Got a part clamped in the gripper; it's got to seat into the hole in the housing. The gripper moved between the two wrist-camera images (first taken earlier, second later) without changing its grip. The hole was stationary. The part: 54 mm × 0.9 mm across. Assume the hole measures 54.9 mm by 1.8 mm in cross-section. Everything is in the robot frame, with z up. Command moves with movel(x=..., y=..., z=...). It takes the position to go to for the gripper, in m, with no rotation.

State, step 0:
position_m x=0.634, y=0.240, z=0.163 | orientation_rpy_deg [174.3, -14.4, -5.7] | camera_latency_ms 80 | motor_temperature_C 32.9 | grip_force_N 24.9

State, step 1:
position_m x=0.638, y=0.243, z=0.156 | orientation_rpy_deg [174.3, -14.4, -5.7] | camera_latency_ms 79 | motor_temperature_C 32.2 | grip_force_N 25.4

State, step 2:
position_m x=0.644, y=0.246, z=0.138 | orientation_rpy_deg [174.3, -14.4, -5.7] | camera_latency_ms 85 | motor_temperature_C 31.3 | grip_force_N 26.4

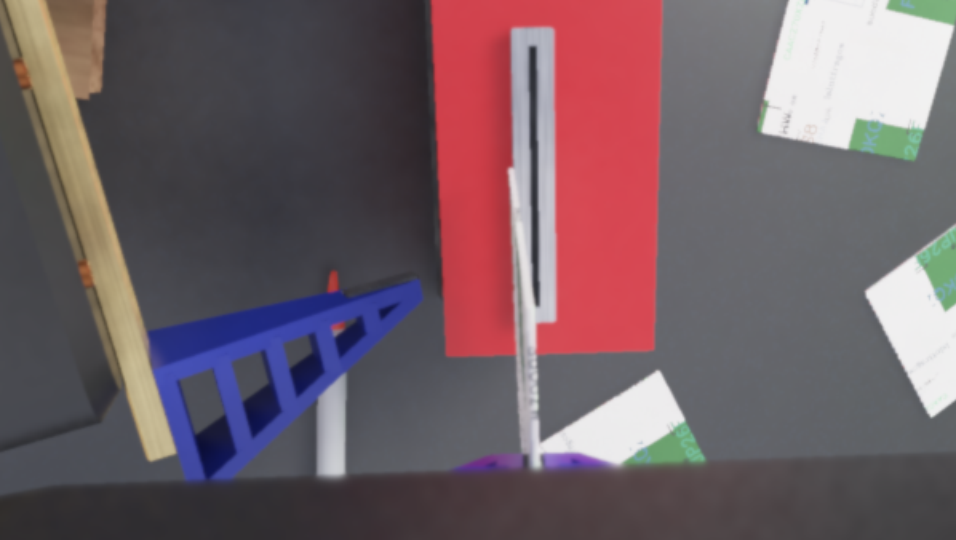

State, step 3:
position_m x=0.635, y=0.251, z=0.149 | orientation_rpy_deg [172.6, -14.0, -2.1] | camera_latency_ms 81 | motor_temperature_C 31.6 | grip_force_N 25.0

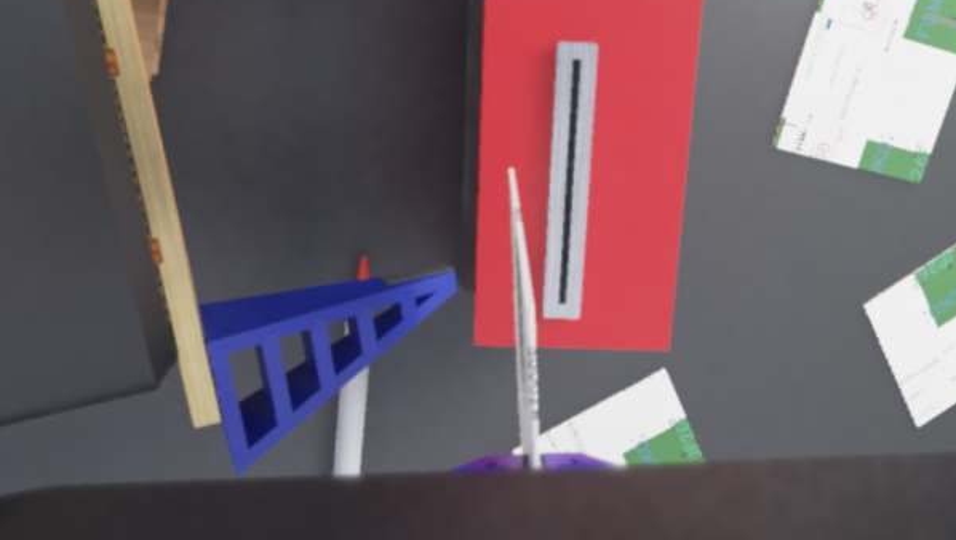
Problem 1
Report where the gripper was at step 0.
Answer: x=0.634, y=0.240, z=0.163
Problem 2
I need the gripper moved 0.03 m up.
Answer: movel(x=0.635, y=0.251, z=0.179)
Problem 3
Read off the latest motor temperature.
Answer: 31.6 C
